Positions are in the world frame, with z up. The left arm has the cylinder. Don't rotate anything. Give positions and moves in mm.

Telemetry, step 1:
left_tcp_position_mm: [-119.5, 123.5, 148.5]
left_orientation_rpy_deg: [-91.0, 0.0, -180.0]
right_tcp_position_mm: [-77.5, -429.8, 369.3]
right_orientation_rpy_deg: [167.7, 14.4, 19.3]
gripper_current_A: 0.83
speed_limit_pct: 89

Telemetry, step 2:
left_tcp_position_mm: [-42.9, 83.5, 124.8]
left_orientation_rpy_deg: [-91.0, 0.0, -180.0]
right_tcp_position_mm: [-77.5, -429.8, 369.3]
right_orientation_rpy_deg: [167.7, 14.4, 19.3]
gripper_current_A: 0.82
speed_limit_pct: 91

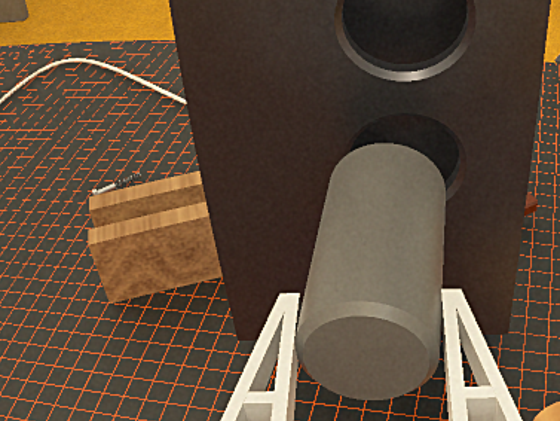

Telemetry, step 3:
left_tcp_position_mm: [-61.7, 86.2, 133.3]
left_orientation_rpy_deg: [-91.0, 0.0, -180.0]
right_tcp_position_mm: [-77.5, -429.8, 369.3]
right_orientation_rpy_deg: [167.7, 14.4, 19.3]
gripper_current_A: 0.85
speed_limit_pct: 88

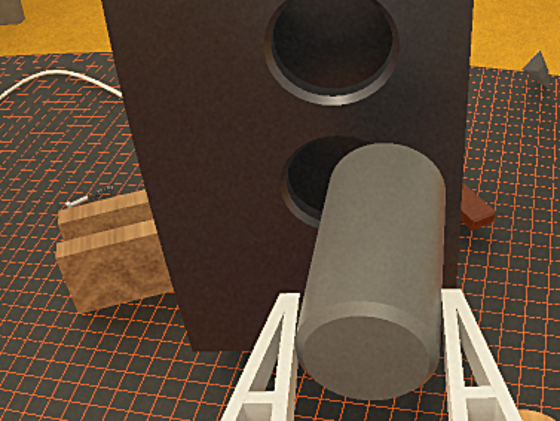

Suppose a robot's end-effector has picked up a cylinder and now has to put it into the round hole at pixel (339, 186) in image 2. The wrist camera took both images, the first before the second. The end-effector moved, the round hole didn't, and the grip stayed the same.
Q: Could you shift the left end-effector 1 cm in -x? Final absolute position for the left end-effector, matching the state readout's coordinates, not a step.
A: [-71.7, 86.2, 133.3]

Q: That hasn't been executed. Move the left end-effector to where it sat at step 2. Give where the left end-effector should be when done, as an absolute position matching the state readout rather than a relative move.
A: [-42.9, 83.5, 124.8]
